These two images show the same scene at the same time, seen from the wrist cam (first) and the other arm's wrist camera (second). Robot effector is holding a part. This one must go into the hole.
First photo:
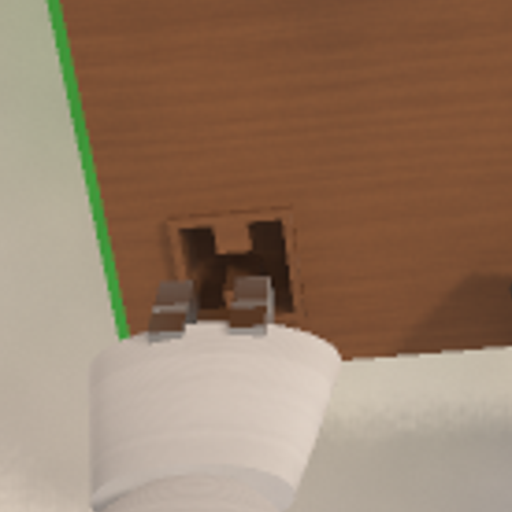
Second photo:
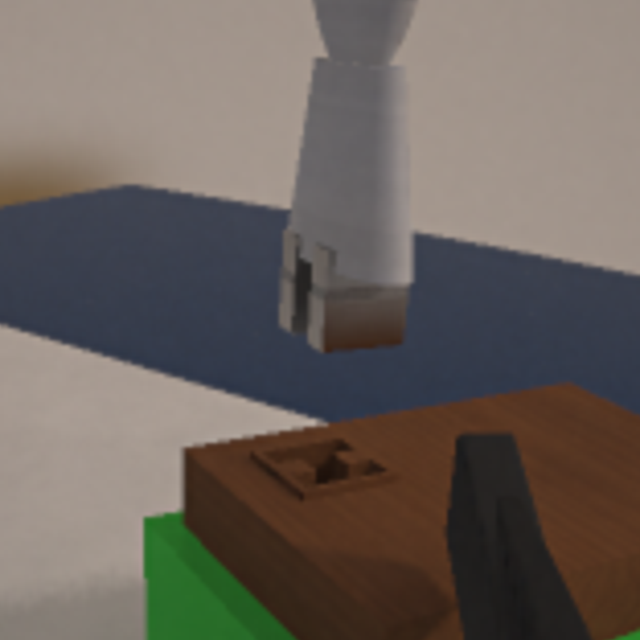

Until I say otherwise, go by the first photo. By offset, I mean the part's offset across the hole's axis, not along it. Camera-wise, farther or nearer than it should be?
Nearer
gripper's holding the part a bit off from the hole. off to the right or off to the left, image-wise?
to the left
